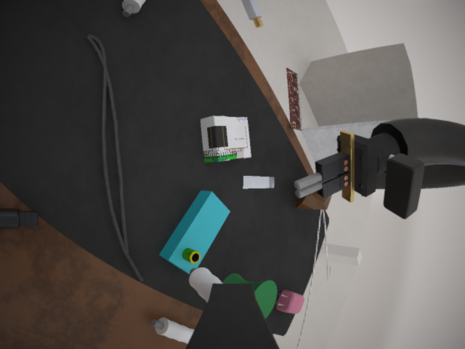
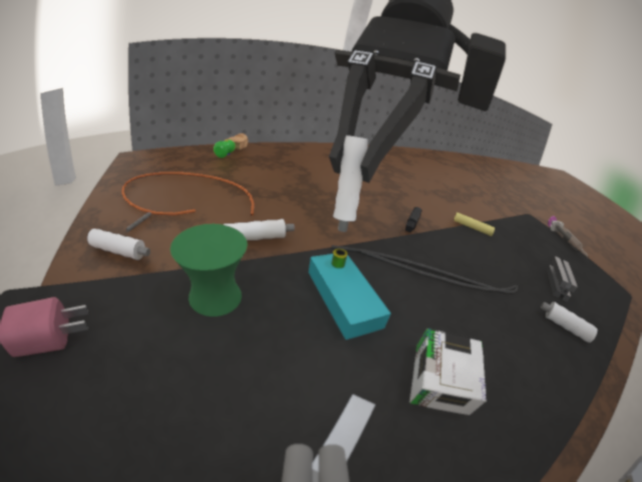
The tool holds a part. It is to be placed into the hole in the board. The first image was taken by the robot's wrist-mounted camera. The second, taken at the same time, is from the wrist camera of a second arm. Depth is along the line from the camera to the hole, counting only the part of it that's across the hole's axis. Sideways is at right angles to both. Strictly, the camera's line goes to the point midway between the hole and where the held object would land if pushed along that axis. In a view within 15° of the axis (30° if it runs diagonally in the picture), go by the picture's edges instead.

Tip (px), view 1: (193, 271)
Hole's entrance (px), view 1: (195, 257)
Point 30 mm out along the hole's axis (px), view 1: (224, 269)
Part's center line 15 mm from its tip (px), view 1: (204, 282)
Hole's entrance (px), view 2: (340, 252)
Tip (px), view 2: (342, 230)
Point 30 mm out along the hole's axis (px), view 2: (348, 214)
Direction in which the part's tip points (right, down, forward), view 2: [-0.13, 0.94, 0.32]
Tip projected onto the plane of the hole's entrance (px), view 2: (339, 243)
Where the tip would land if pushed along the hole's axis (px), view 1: (184, 267)

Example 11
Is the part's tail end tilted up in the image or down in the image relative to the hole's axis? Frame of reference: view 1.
Down

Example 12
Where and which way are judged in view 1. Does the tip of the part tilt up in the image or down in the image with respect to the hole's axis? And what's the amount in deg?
11° up

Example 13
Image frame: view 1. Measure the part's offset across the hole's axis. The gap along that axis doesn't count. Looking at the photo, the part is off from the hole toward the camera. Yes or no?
Yes

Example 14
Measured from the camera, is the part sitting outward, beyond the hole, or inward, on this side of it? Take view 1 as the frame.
Inward

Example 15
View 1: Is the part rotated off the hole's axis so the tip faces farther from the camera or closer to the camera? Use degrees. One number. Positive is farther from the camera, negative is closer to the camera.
7

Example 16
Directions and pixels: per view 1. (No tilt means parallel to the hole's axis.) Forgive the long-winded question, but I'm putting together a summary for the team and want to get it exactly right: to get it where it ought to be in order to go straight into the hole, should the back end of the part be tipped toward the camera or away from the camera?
Away
